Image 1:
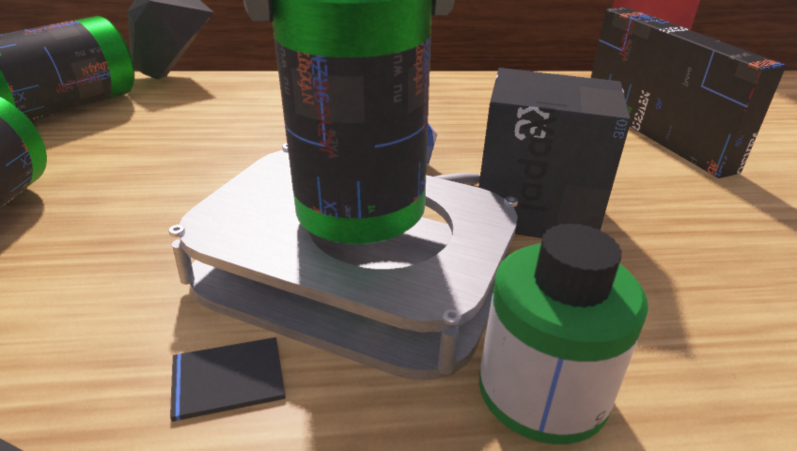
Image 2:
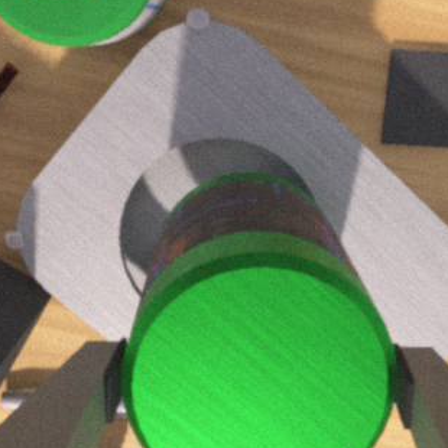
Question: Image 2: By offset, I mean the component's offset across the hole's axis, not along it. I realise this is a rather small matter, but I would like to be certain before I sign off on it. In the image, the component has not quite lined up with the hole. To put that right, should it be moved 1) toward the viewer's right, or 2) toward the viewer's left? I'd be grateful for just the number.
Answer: 2
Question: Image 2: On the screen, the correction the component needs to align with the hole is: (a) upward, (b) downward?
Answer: (a) upward
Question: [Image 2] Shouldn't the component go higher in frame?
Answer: Yes
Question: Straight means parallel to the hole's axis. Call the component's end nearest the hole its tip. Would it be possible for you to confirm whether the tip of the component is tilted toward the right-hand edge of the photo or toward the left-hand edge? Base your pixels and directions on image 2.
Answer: It is tilted toward the left-hand edge.
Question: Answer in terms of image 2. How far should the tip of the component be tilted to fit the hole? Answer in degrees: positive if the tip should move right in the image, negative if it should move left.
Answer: +2°
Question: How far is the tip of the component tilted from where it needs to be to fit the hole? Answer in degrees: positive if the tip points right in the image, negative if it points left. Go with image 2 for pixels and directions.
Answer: -2°
